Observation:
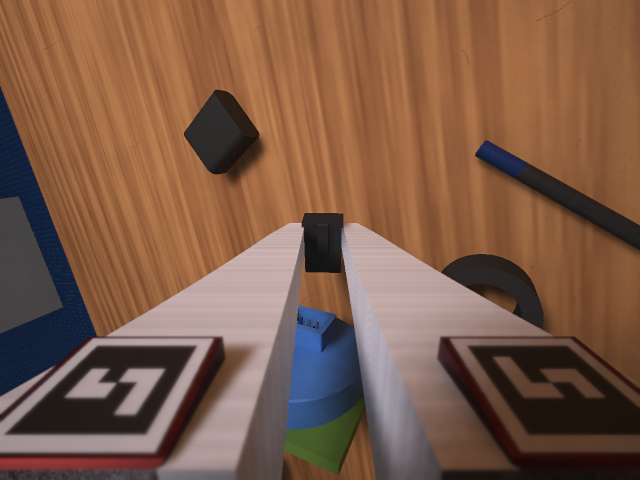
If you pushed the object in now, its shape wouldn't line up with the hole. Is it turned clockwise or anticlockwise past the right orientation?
It's turned anticlockwise past it.
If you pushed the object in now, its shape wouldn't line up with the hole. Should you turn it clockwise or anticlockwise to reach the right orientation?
Turn it clockwise.
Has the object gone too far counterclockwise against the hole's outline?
Yes
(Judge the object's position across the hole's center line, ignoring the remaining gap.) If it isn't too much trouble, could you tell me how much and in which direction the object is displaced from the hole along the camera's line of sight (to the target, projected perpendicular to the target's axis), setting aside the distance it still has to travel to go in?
4.9 mm away from the camera
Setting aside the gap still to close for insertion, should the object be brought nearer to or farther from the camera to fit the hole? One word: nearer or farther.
nearer
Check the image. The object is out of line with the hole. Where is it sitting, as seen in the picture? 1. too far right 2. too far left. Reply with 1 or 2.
1
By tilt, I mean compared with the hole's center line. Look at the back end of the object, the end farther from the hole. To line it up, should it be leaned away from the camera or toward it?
Away
